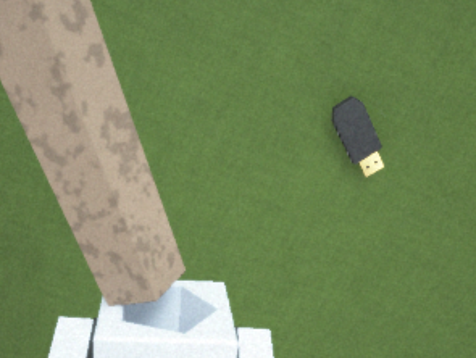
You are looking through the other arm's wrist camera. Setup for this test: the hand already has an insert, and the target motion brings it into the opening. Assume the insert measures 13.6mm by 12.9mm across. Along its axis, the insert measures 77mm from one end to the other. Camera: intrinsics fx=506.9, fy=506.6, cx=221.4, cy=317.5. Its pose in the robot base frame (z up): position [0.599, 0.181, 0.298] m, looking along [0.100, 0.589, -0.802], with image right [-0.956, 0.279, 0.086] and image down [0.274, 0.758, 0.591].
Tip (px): (144, 284)
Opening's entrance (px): (166, 306)
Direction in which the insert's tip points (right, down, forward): [0.26, 0.79, 0.55]
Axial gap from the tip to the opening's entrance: 2.2 mm
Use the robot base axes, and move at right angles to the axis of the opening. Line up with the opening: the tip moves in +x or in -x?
-x
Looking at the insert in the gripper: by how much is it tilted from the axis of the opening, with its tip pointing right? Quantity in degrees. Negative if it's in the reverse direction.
20.9
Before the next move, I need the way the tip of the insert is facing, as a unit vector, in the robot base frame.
[0.02, 1.00, 0.05]
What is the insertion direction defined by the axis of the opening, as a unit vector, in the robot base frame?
[0.38, 0.92, 0.10]
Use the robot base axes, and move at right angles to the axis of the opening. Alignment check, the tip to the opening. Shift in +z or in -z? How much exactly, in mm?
+z, 3.0 mm
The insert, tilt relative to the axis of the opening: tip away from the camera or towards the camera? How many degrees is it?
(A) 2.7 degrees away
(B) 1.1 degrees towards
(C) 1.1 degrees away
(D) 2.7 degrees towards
A
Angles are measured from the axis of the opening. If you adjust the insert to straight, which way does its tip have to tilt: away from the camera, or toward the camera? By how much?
Toward the camera, 2.7 degrees
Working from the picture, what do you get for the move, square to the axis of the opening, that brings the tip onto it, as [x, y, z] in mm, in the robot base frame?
[-3.5, 1.1, 3.0]
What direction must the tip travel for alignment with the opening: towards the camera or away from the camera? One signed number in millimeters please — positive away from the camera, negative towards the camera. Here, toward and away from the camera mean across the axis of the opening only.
-3.0
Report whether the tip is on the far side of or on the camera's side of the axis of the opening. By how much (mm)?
Far side, 3.0 mm
